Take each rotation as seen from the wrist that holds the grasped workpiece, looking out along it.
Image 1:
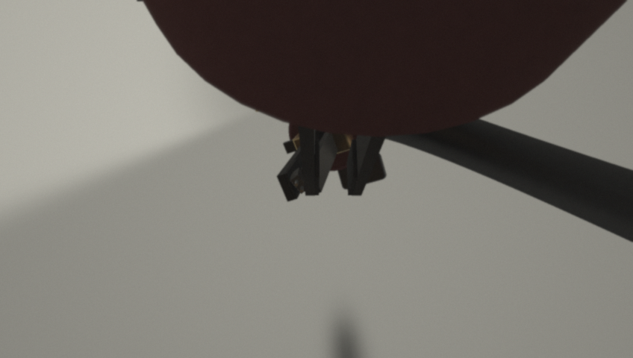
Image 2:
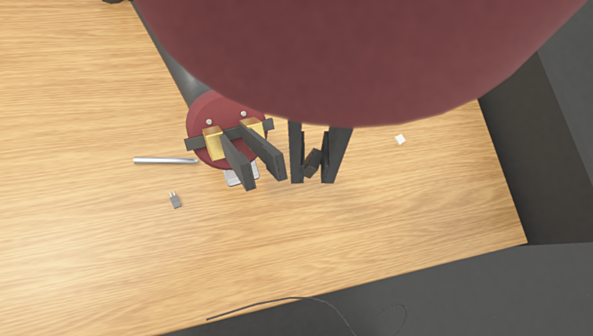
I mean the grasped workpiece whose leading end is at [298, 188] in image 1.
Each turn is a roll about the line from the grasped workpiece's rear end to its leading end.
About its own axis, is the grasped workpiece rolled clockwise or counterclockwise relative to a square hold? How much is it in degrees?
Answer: 18° clockwise
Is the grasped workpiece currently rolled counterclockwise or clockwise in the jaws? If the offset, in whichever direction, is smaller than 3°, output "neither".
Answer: clockwise
